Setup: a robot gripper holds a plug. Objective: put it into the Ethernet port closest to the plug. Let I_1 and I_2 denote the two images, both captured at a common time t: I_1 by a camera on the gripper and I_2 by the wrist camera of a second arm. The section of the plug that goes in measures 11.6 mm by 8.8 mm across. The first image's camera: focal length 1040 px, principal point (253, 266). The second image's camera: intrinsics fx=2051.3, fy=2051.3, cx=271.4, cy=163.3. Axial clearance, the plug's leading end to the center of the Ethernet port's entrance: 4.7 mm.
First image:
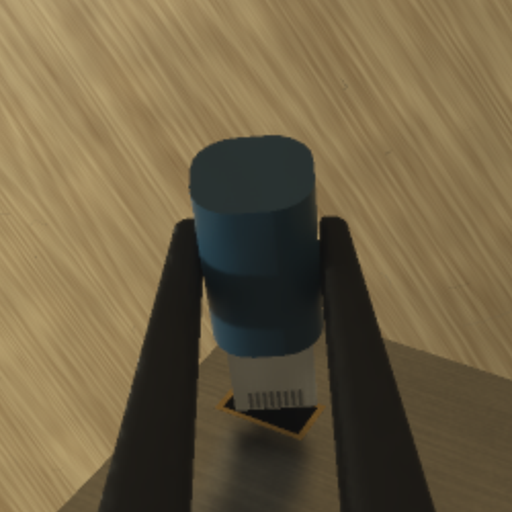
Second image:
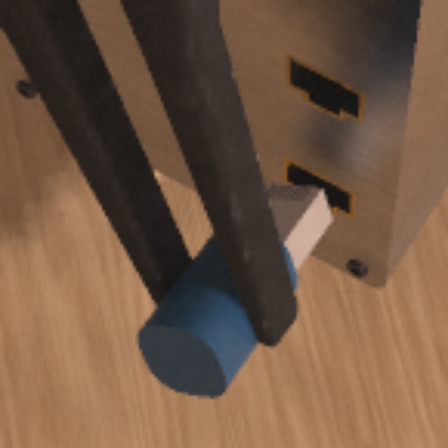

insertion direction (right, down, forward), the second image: [0.52, -0.75, 0.42]
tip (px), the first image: (275, 391)
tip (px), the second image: (298, 199)
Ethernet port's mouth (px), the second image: (319, 187)
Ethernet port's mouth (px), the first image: (270, 407)
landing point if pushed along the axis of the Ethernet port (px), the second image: (312, 178)

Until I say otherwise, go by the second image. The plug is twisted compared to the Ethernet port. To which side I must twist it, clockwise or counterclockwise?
Clockwise

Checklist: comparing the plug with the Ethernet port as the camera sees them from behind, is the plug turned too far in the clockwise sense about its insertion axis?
No

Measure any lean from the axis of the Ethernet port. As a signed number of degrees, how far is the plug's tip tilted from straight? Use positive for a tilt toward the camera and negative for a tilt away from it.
-15.4°

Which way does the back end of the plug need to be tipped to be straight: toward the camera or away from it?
The back end needs to be tipped away from the camera.
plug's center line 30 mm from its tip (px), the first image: (258, 236)

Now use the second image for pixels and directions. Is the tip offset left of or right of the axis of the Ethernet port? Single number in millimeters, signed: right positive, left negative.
-2

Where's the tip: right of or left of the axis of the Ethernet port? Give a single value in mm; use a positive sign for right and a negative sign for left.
-2
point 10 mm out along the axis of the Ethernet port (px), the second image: (288, 232)
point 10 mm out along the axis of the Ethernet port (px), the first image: (276, 352)
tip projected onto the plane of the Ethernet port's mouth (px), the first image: (273, 416)
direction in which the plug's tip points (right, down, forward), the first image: [0.09, 0.73, 0.68]
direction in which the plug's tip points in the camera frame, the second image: [0.46, -0.61, 0.64]

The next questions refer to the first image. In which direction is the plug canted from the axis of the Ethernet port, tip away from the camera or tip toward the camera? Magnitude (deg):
away, 13.3°
